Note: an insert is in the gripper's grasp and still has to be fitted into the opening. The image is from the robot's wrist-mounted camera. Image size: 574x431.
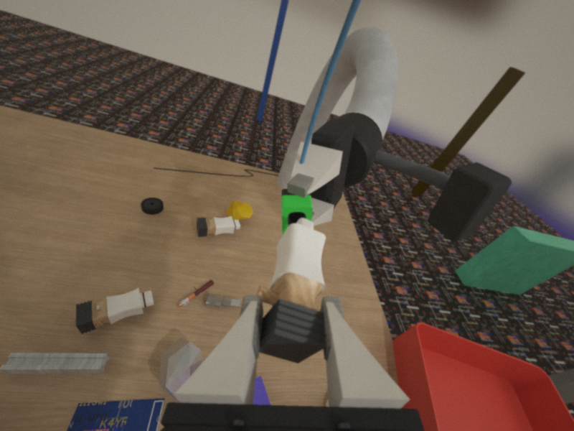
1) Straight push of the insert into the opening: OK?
Not yet. Tilt the insert's back end 8° right, pivoting on its tip. Roll it 23° counterclockwise, as seen from its back end. Shift the insert 3.5 mm left and 10.3 mm to the far side. Then guide it straight in.
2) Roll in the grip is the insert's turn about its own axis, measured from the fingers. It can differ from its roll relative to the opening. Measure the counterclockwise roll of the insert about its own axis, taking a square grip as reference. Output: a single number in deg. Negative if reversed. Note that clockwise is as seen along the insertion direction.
-23
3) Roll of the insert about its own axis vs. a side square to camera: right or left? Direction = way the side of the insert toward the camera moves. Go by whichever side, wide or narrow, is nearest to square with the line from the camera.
Right
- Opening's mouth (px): x=296, y=222
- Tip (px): x=301, y=228
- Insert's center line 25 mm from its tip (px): x=298, y=256
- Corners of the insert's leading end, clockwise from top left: x=300, y=216, x=314, y=222, x=303, y=238, x=289, y=233
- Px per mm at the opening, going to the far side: 0.9
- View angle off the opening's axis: 44°
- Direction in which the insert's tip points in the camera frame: [0.13, -0.67, 0.74]
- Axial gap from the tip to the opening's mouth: 16.5 mm
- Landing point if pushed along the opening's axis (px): x=300, y=212
